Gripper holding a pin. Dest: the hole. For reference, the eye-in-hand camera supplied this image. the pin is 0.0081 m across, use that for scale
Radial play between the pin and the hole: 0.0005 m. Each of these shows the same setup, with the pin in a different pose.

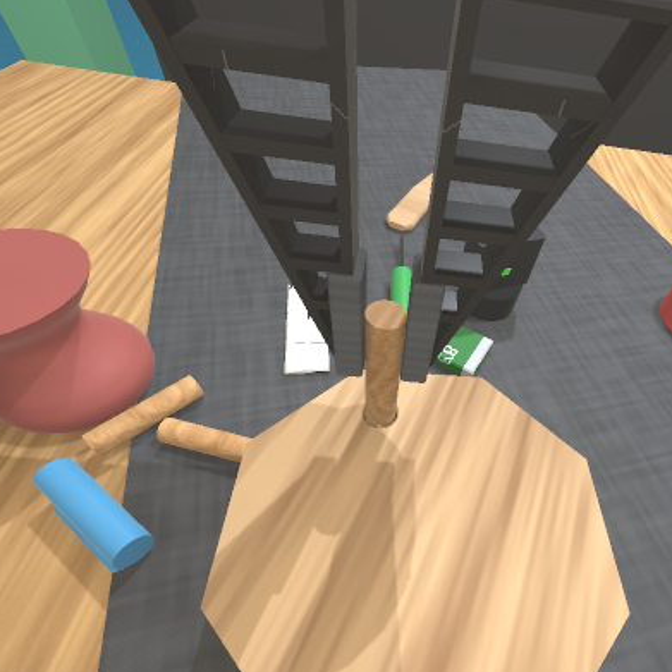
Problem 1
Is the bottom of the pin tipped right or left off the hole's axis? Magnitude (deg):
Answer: 0 degrees

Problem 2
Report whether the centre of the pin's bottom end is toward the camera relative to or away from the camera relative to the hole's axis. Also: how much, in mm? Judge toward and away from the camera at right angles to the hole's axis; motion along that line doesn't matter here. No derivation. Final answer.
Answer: 0 mm

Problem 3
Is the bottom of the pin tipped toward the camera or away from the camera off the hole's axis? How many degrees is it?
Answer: 0 degrees

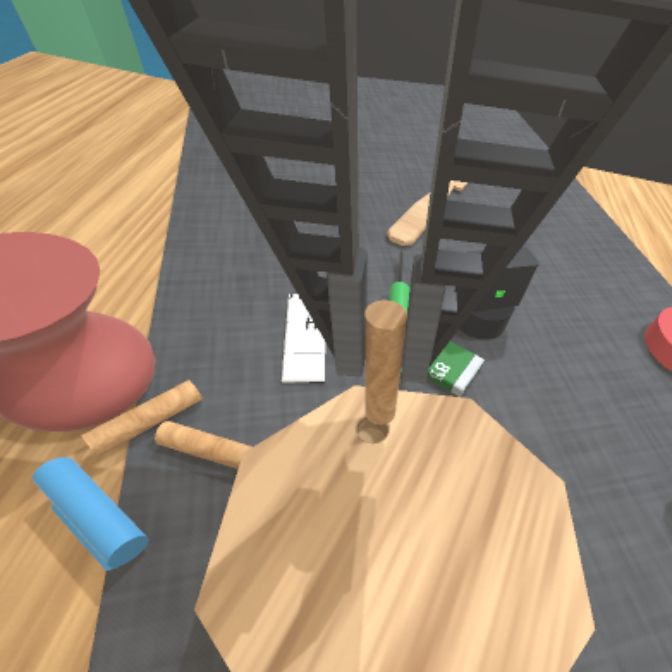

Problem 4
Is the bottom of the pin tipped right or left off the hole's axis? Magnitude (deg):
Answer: Right, 3 degrees

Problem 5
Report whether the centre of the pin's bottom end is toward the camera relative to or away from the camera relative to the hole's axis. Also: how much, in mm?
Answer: Away, 1 mm

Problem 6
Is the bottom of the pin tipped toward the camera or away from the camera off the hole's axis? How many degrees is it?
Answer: 0 degrees

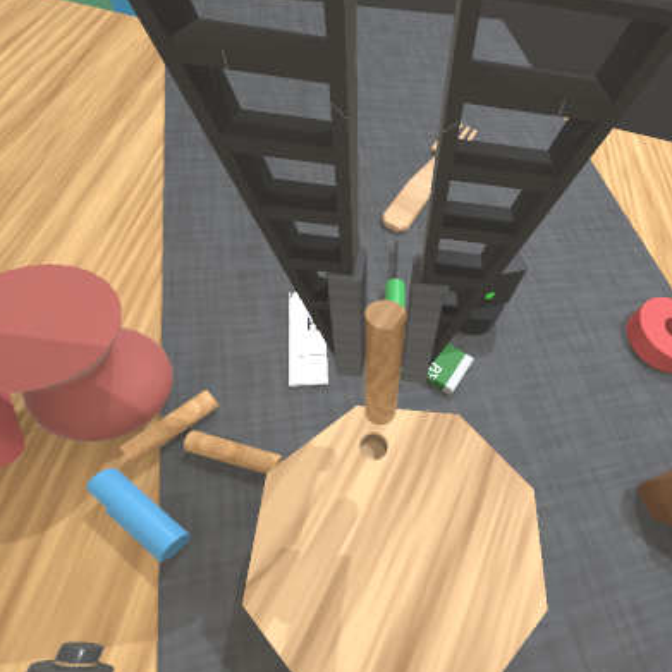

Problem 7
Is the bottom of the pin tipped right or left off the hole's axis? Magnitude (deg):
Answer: Right, 4 degrees

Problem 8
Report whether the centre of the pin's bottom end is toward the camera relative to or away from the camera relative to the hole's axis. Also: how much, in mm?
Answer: 0 mm

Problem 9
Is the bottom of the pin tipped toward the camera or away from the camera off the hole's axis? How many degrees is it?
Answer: Toward, 9 degrees
